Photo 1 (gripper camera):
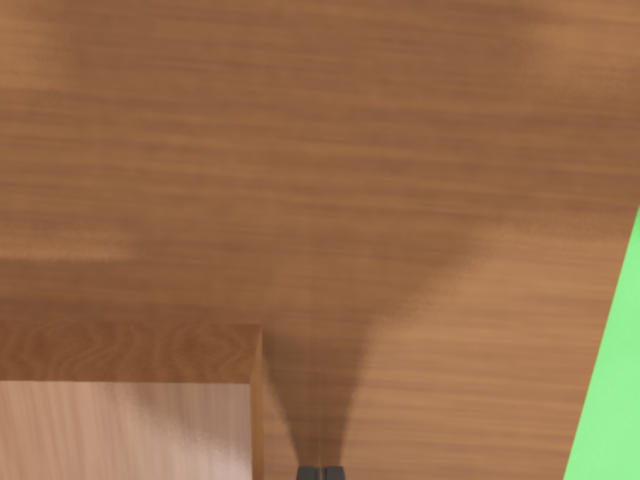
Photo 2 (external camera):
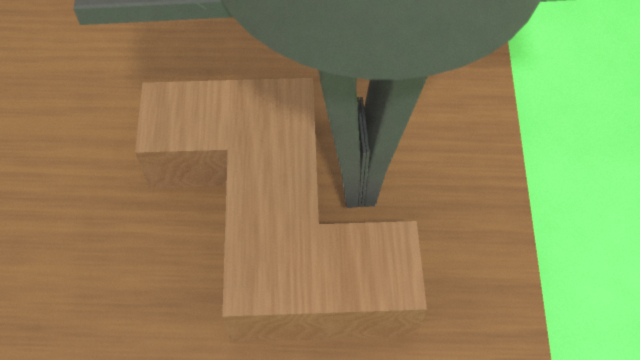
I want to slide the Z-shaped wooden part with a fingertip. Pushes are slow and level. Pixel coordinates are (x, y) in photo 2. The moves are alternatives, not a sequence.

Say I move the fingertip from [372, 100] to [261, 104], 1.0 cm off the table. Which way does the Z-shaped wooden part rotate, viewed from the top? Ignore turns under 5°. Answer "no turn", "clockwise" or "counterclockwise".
counterclockwise

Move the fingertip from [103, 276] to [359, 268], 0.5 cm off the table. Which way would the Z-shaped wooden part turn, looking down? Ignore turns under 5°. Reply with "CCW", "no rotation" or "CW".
CCW

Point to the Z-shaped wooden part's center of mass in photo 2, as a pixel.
[273, 203]

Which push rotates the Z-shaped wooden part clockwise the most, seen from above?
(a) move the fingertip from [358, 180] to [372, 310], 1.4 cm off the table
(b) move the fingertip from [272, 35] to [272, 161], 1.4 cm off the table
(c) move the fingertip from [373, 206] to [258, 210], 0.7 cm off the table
(a)

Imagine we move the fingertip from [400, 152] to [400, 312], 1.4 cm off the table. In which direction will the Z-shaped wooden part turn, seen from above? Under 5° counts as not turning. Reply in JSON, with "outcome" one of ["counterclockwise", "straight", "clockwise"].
{"outcome": "clockwise"}

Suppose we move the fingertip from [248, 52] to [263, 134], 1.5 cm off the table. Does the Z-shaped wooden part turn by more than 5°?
No

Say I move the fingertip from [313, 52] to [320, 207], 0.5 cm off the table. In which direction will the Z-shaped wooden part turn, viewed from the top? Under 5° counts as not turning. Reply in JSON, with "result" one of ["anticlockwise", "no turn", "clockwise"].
{"result": "clockwise"}

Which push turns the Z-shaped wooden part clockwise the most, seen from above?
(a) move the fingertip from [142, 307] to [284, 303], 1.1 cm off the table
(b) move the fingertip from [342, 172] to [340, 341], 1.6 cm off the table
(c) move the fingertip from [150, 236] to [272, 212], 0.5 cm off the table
(b)

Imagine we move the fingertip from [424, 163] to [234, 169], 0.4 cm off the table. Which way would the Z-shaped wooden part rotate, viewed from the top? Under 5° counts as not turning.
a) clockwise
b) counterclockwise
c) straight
b

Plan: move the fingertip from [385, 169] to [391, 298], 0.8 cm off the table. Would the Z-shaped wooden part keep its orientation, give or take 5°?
No
